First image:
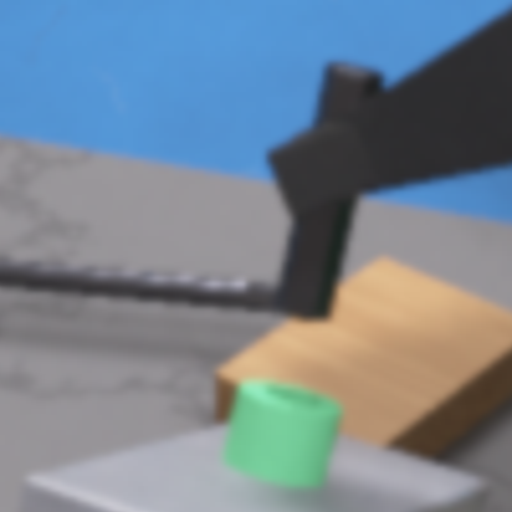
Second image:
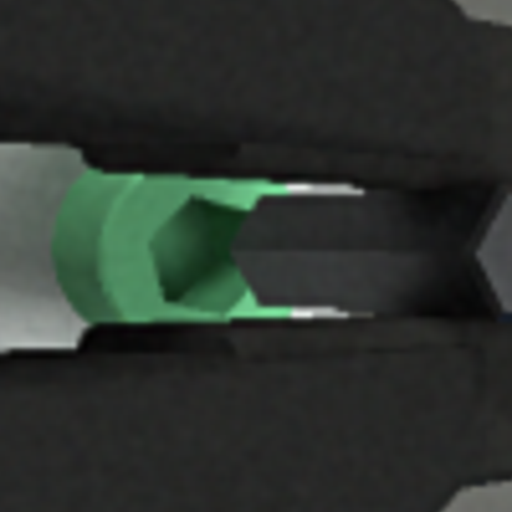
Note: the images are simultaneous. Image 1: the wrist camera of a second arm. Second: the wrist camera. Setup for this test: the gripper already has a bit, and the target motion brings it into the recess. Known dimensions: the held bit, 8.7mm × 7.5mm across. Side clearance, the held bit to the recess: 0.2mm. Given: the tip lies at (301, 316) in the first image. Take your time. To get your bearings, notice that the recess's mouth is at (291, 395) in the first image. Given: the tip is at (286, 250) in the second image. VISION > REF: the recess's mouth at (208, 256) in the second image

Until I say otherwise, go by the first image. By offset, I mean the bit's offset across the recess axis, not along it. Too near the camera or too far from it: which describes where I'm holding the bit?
Too near the camera.

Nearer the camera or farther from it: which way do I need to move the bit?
Farther from it.

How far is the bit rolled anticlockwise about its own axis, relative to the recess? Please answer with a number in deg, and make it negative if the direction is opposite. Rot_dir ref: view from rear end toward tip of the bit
13

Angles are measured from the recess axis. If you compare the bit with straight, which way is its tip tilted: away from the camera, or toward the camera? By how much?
Away from the camera, 4 degrees

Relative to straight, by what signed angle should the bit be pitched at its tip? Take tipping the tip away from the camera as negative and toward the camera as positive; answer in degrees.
+4°
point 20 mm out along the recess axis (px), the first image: (325, 261)
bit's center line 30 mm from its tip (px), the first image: (347, 107)
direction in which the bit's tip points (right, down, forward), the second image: [-0.59, -0.01, 0.81]
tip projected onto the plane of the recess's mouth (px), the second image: (225, 238)
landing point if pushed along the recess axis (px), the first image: (282, 394)
